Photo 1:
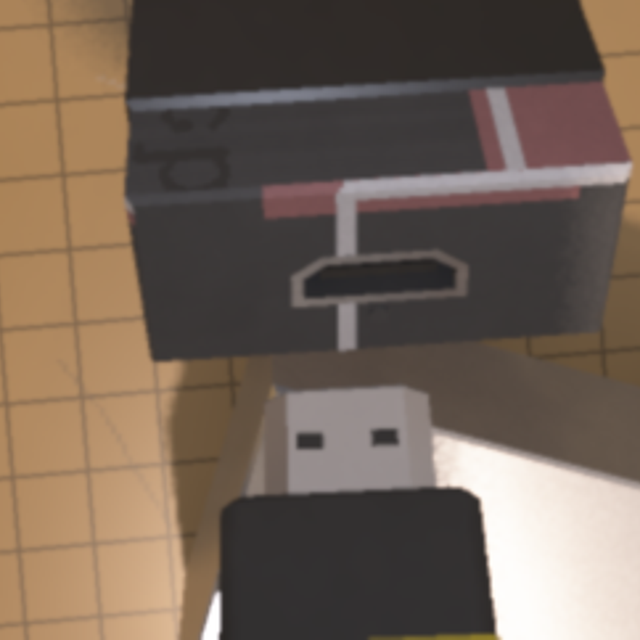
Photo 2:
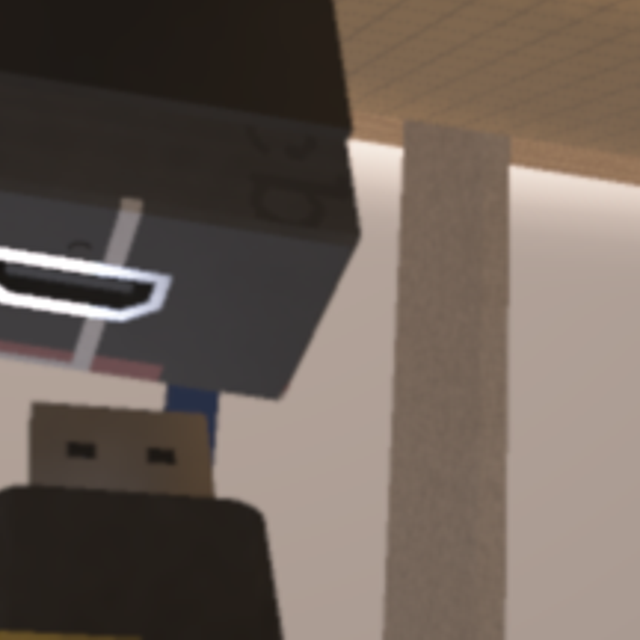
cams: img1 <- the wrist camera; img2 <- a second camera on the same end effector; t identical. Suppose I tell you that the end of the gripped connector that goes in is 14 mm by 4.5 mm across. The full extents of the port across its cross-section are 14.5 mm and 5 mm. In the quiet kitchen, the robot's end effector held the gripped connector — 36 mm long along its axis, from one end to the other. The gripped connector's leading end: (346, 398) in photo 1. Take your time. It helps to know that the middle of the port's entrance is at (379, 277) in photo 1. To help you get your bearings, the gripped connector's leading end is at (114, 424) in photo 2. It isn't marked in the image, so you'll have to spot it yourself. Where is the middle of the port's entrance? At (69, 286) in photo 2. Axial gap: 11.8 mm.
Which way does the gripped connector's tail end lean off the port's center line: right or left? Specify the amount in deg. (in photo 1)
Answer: left, 3°
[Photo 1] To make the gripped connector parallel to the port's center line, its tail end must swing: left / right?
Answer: right
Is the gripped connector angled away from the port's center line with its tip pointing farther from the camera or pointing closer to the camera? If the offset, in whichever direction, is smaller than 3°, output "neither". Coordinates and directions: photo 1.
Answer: closer
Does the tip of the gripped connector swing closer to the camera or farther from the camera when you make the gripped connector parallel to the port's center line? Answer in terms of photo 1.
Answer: farther
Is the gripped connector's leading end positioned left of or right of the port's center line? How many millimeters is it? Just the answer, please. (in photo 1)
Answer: left, 4.3 mm
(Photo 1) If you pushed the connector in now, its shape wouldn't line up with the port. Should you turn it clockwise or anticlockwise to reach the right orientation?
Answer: Turn it clockwise.
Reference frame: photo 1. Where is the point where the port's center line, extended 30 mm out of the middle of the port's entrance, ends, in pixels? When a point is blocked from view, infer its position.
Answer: (426, 623)
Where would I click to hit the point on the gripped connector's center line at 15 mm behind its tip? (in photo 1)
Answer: (355, 594)
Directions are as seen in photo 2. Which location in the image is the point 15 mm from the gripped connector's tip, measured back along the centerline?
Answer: (124, 611)
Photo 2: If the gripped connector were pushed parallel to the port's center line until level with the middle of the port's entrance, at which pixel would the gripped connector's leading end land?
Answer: (117, 293)
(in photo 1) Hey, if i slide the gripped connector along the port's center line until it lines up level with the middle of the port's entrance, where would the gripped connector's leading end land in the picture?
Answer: (334, 280)
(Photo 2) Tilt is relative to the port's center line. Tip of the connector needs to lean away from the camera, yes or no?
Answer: No
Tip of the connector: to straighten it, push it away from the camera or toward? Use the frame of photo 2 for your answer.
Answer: Toward
